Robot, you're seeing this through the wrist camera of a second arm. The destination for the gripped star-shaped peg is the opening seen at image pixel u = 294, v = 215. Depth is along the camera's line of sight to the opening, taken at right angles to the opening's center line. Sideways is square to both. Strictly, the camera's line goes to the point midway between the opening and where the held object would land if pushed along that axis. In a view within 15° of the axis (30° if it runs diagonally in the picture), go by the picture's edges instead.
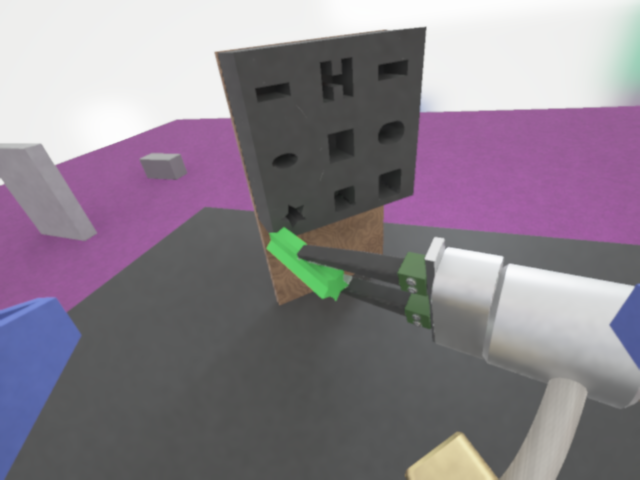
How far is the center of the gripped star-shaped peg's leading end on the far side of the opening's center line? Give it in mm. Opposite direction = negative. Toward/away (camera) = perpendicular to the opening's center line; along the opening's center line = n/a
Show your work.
Leading end at (278, 240), opening at (294, 215)
Gap along the axis ≈ 2.2 mm
Pushed straight in, it lands at (277, 238)
Its miss has a component of 7.0 px farther from the camera
Scale that way ≈ 0.9 px/mm
Offset = 7.0 / 0.9 = 7.8 mm
=> 7.8

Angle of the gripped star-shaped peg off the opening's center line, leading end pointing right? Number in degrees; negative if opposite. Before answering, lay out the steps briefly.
Leading end at (278, 240)
50 mm back along its center line: (307, 264)
If it were straight, that would be at (298, 268)
The difference has a component of 9.3 px right
At about 1.23 px/mm, that's 9.3 / 1.23 = 7.6 mm
Its back end leans asin(7.6 / 50) = 9° that way, so its leading end points left
=> -9

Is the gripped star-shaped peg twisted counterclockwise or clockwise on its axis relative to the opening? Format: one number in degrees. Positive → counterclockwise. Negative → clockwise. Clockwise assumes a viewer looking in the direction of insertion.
14
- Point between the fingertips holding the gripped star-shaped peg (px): (305, 262)
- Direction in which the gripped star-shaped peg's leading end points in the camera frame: [-0.58, -0.42, 0.70]
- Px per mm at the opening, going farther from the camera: 0.9
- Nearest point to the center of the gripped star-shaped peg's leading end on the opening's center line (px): (295, 216)
